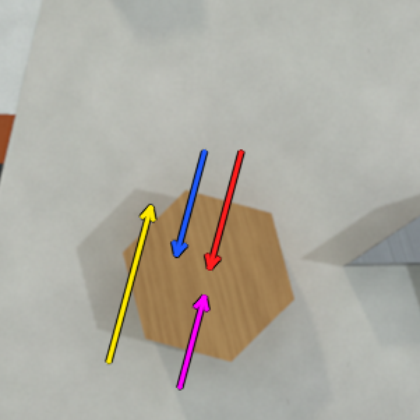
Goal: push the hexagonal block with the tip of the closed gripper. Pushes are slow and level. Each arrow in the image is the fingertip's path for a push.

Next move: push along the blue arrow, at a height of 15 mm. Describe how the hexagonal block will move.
It slides, and turns counterclockwise by about 25° (seen from above).
